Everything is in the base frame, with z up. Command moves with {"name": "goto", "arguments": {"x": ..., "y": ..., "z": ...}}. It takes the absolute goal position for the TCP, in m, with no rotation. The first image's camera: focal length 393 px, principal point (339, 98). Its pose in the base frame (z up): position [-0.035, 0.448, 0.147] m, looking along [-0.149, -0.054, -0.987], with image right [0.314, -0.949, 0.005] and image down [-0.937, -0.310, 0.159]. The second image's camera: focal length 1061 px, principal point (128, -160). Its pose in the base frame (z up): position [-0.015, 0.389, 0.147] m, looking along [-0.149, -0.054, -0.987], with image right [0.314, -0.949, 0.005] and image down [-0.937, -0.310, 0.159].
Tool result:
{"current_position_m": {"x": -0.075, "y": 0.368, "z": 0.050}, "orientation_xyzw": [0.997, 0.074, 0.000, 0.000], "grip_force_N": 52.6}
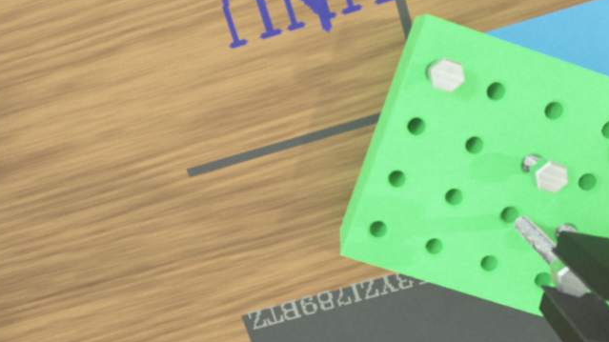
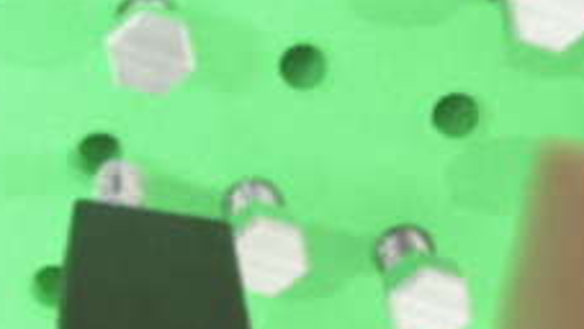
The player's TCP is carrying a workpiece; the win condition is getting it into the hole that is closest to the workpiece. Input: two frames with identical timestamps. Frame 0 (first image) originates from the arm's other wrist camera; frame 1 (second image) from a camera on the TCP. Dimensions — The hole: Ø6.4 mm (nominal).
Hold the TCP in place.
{"name": "goto", "arguments": {"x": -0.075, "y": 0.368, "z": 0.050}}

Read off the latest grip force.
52.6 N
